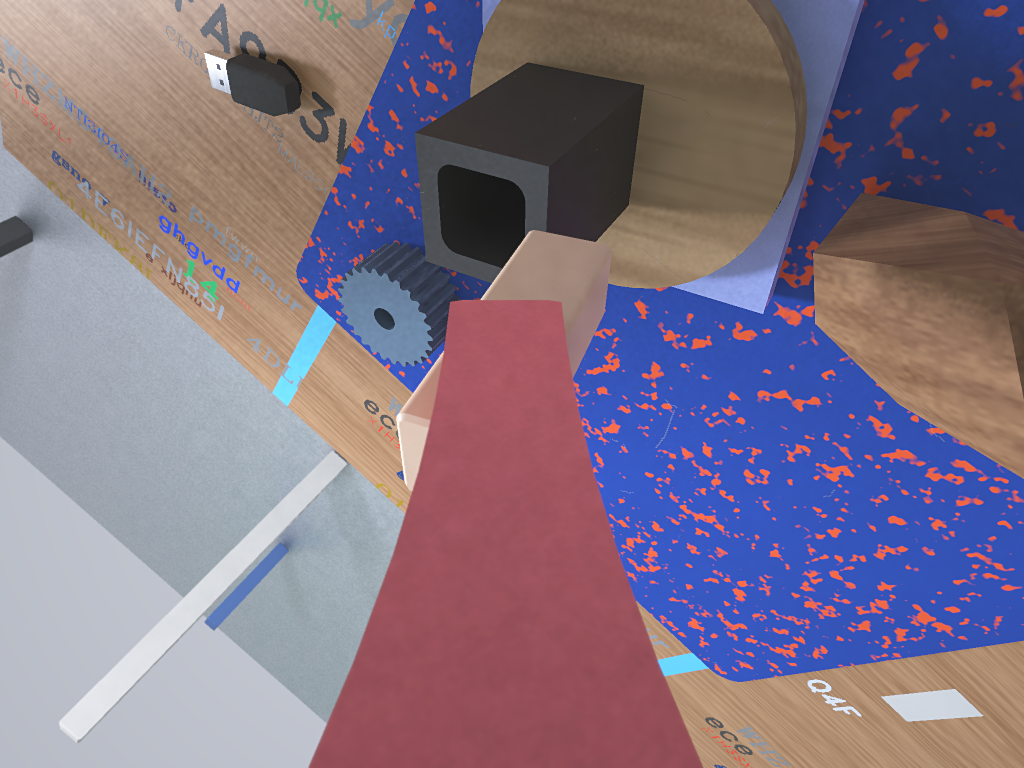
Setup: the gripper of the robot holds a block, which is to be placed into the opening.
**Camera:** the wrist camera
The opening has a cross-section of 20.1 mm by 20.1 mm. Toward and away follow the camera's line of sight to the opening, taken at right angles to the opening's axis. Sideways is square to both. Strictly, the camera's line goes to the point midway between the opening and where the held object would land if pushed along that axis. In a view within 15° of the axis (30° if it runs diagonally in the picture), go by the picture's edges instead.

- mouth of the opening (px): (481, 219)
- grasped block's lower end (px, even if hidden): (567, 272)
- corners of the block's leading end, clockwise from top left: (532, 230), (609, 246), (601, 312), (529, 296)
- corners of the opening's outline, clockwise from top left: (436, 160), (525, 184), (524, 275), (442, 249)
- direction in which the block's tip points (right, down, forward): [0.36, -0.62, 0.70]
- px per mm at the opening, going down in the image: 5.1
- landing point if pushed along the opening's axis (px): (587, 251)
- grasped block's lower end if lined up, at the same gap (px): (458, 238)
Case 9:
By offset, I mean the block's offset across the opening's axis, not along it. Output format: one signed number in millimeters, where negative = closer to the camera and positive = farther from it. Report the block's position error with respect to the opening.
-14
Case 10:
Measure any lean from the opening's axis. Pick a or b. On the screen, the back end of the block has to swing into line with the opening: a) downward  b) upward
b
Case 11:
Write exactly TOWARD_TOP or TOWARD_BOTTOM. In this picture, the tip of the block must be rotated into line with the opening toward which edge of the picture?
TOWARD_BOTTOM
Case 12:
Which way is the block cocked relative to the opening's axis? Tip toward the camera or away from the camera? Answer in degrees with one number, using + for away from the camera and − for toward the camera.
6
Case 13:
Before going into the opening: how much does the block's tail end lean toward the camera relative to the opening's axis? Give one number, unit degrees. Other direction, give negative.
6
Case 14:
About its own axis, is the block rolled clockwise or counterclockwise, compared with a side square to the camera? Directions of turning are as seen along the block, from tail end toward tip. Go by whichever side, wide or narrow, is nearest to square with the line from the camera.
counterclockwise
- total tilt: 9 degrees
